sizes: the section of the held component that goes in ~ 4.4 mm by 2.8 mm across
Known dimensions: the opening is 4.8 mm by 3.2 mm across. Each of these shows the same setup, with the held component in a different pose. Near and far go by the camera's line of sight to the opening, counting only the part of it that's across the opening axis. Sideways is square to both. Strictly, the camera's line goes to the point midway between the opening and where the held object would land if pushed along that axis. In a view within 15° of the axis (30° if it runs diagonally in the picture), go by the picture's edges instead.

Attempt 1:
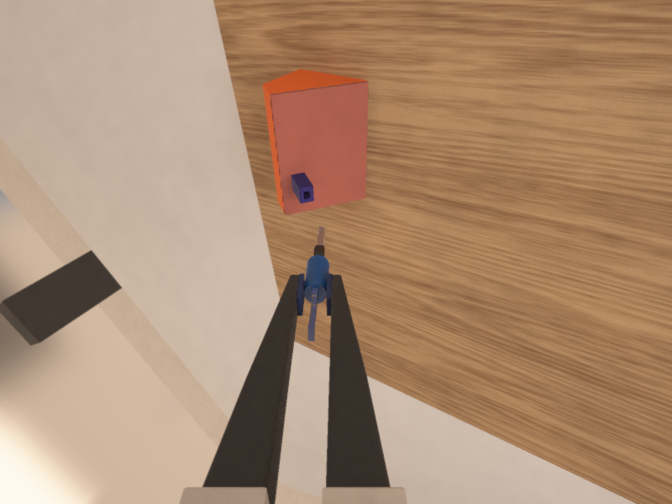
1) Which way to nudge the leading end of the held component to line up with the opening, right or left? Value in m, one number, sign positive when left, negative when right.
-0.0024

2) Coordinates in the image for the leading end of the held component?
(322, 229)

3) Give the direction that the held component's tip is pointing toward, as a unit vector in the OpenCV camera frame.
[0.03, -0.63, 0.78]

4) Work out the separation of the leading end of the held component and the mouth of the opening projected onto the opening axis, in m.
0.0252 m

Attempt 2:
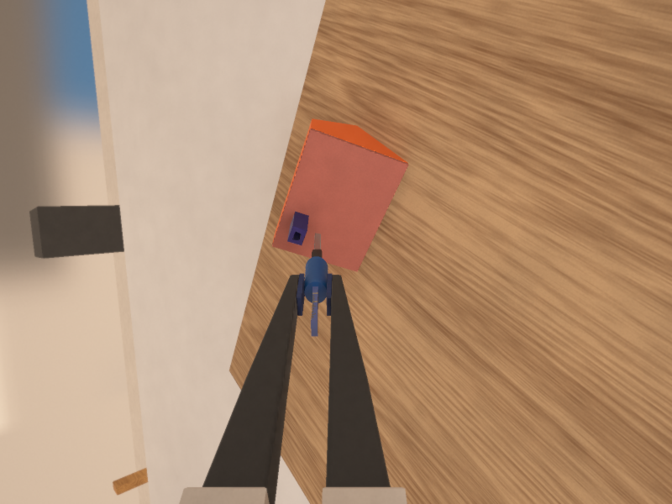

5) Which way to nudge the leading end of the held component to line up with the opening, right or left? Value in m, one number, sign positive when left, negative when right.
0.0098

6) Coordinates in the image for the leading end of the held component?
(318, 236)

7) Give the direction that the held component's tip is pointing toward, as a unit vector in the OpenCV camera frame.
[-0.02, -0.54, 0.84]

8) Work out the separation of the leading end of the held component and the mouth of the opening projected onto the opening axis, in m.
0.0022 m
